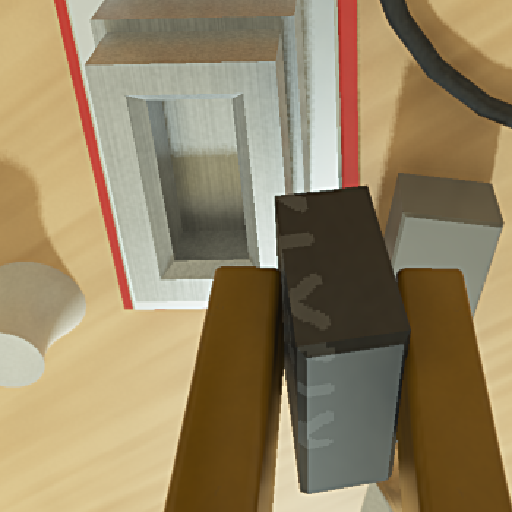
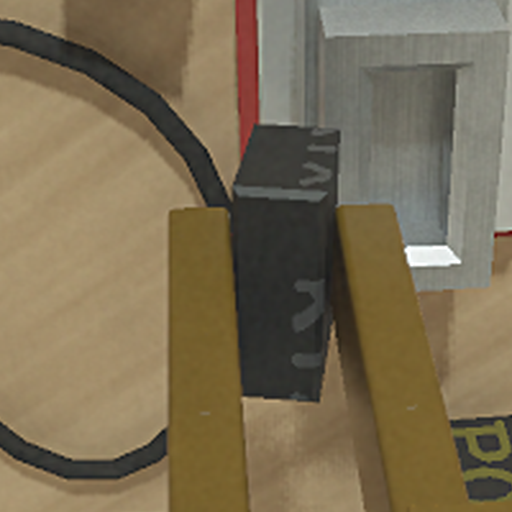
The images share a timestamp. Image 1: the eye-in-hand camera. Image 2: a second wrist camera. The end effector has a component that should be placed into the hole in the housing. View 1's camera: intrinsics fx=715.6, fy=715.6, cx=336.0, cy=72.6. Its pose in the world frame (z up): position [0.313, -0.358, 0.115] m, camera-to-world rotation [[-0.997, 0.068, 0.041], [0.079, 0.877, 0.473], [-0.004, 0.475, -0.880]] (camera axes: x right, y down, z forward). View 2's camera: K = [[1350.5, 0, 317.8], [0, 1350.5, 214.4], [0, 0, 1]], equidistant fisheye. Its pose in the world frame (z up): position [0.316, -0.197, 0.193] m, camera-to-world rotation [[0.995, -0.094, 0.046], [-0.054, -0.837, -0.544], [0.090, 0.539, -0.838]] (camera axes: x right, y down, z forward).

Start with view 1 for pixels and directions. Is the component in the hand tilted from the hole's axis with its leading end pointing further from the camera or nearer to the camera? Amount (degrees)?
6 degrees nearer

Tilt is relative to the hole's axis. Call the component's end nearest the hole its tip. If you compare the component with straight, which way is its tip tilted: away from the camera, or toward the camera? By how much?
Toward the camera, 6 degrees

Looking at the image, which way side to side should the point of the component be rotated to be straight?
Right

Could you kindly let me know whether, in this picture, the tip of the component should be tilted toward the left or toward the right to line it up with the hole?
The tip should be tilted toward the right.

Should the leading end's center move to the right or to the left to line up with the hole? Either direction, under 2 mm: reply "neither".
Left

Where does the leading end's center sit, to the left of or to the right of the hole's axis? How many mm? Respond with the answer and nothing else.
18 mm right

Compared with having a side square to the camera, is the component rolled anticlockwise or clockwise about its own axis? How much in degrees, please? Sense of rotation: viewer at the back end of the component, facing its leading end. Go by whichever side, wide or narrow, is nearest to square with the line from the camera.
8 degrees clockwise

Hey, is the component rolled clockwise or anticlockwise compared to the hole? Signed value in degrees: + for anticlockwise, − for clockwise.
-2

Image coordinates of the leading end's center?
(319, 265)

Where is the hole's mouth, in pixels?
(198, 193)

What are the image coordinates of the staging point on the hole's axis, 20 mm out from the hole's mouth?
(169, 298)

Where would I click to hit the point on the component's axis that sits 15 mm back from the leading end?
(340, 372)

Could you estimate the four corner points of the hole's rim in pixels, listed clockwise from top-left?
(142, 107), (229, 106), (247, 268), (171, 270)

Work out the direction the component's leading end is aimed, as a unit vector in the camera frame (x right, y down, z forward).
[-0.18, -0.58, 0.80]

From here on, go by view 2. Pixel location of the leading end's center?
(295, 224)

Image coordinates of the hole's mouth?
(413, 170)

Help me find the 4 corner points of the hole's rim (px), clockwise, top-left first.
(374, 79), (459, 76), (449, 253), (370, 257)

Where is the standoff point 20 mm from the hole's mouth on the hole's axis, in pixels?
(436, 249)

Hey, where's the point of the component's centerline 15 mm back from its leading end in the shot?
(282, 277)

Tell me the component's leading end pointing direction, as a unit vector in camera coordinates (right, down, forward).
[0.09, -0.42, 0.90]

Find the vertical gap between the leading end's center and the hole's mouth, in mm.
14

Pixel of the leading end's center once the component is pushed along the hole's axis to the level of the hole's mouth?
(287, 170)

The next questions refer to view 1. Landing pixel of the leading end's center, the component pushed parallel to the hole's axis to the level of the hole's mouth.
(321, 196)

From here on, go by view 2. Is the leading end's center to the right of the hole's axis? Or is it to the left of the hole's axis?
Left

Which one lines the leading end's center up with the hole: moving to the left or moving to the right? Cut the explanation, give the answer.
Right
